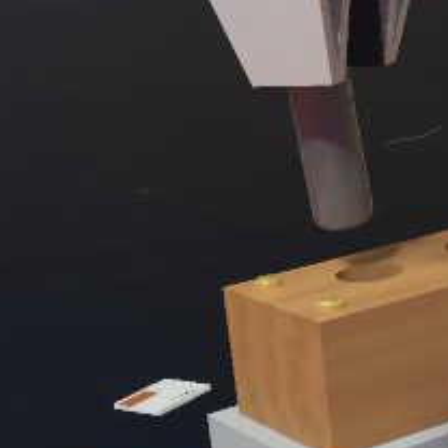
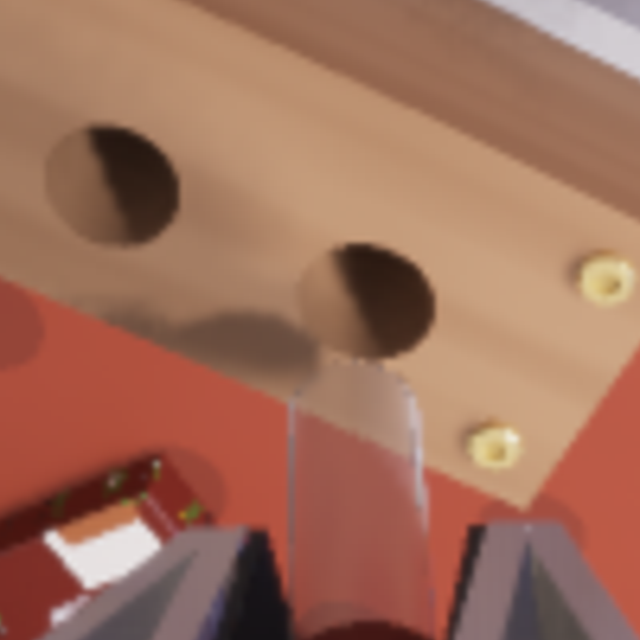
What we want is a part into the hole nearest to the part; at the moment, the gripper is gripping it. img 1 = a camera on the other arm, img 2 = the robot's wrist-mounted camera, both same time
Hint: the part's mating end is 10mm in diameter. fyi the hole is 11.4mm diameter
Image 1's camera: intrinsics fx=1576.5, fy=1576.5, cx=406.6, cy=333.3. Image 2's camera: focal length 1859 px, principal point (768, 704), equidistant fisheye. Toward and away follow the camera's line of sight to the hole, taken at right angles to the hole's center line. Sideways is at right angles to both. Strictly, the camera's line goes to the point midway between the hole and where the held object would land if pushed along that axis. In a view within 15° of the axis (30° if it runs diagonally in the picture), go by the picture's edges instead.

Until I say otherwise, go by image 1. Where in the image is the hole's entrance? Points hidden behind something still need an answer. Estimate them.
(369, 272)
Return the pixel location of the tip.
(344, 218)
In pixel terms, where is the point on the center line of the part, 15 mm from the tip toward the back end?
(328, 134)
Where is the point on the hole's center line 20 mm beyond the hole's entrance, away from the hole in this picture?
(357, 154)
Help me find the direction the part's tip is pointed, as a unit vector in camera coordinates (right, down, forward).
[0.16, 0.87, 0.47]
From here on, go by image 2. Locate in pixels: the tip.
(352, 408)
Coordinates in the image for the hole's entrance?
(366, 303)
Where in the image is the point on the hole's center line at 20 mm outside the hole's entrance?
(317, 460)
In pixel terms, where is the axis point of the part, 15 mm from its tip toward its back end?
(357, 531)
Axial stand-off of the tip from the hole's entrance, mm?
9.3 mm
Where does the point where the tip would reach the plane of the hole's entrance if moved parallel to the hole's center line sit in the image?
(373, 338)
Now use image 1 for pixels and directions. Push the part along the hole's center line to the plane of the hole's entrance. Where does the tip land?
(350, 272)
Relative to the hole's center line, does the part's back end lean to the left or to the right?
Left
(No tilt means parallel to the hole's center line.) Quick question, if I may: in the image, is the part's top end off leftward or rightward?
It is off 5° leftward.
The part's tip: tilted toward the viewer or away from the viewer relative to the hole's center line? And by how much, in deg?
11° away
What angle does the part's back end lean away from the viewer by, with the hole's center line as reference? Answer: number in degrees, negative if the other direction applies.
-11
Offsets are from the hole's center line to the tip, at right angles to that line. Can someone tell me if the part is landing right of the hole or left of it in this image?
It's landing left of it.
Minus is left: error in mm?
-3.2 mm
